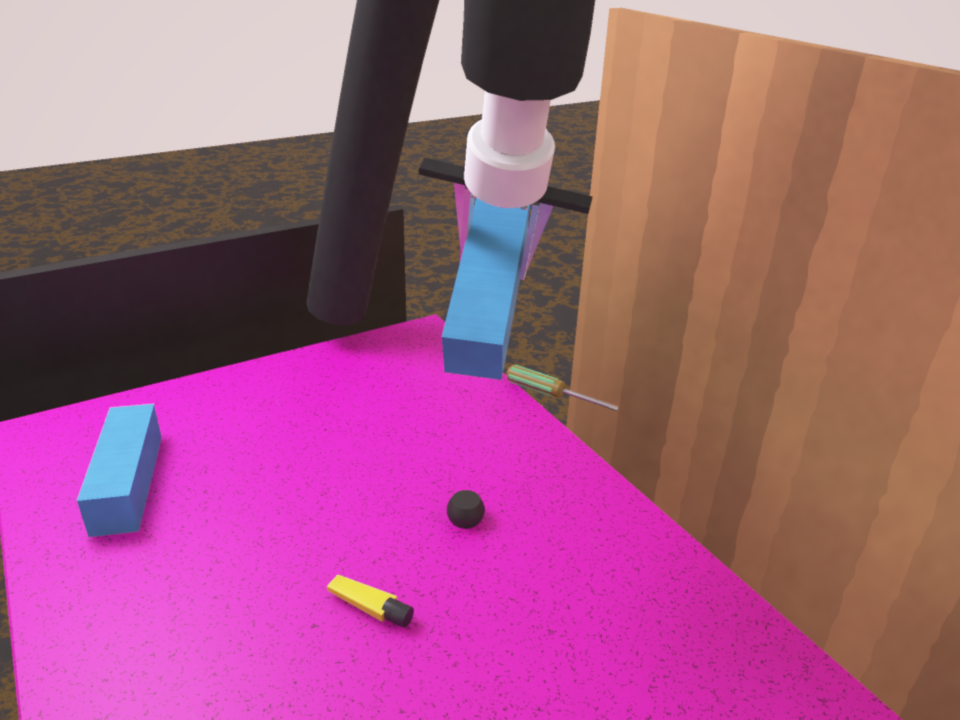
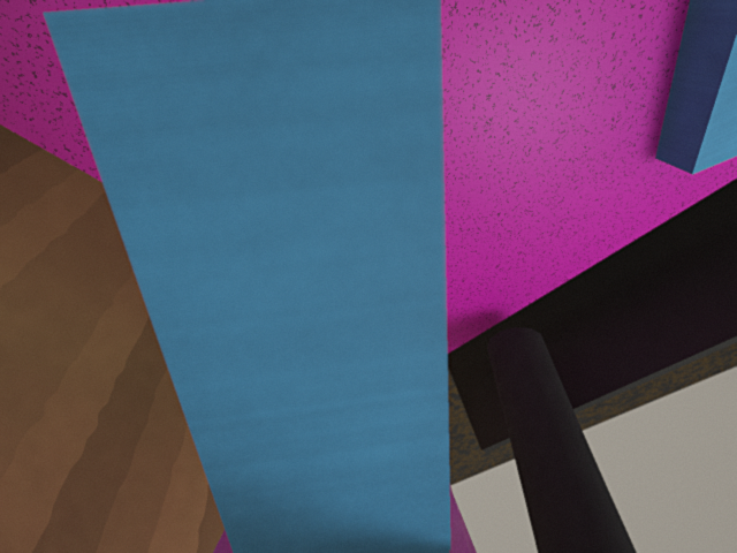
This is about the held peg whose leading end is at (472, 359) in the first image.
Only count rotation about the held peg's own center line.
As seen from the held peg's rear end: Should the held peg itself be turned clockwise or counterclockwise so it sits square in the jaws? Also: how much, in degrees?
5° counterclockwise

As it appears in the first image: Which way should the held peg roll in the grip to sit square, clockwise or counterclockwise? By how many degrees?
5° clockwise
